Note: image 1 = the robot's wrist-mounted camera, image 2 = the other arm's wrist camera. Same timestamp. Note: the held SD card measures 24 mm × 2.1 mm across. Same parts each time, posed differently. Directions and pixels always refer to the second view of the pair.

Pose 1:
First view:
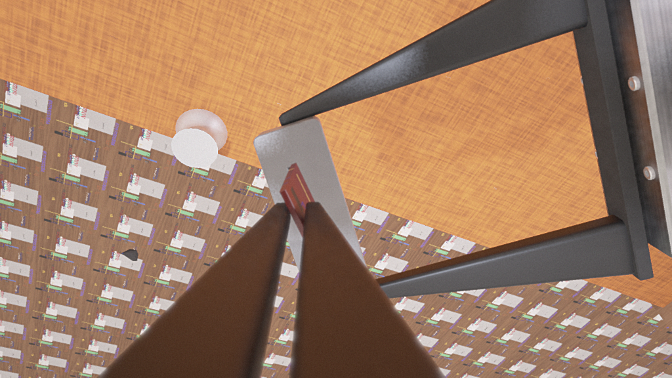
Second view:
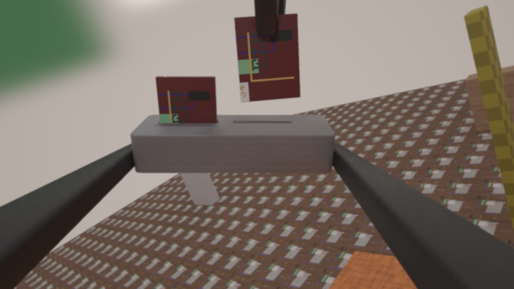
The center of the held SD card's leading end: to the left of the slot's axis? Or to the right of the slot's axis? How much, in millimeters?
3 mm right

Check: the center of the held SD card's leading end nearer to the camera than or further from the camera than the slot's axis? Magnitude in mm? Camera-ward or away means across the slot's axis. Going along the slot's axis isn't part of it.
4 mm nearer

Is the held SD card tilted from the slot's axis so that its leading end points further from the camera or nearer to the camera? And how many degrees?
5 degrees nearer

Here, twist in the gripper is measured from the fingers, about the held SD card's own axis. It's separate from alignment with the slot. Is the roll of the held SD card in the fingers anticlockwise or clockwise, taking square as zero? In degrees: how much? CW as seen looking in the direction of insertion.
23 degrees anticlockwise

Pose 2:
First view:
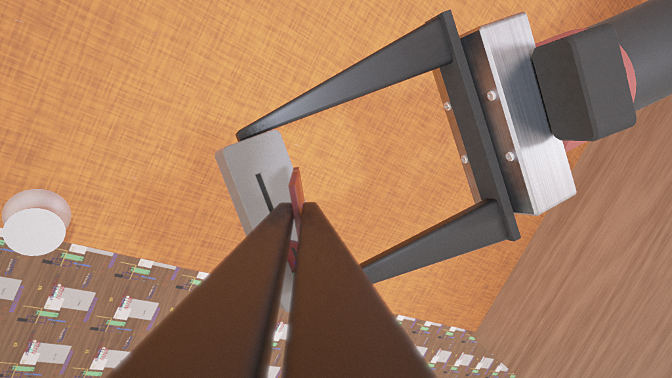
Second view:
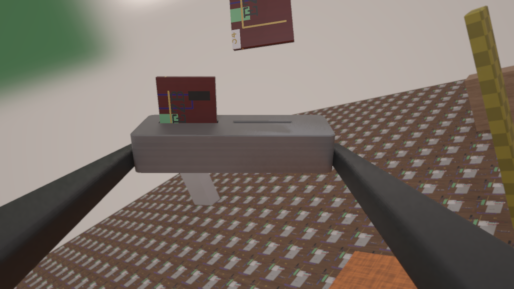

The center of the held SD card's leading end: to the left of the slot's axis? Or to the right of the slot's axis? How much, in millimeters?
0 mm

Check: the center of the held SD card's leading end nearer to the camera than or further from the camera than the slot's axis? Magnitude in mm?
3 mm nearer

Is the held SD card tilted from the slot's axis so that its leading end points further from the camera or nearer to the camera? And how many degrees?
29 degrees nearer

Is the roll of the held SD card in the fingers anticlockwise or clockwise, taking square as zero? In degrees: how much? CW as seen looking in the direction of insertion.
8 degrees anticlockwise
